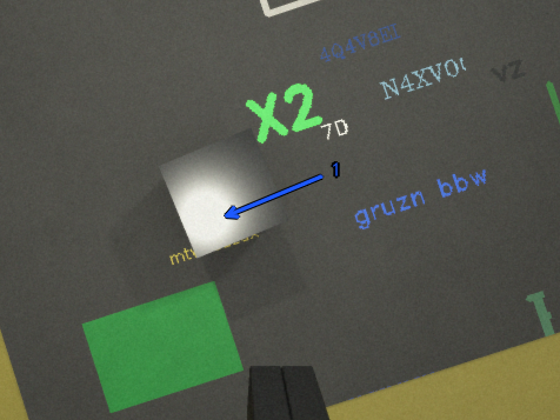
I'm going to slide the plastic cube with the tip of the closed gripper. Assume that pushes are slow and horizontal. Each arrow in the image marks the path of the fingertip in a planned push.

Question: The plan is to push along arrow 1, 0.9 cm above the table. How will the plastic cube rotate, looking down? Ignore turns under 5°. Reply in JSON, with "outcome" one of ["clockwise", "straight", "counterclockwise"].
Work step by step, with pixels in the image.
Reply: The push goes from (321, 176) to (226, 215).
In the image, it goes mostly left.
The center of mass is at (221, 195).
The push's line passes below the center of mass.
Pushing left, below the center of mass, turns it clockwise.
Answer: {"outcome": "clockwise"}
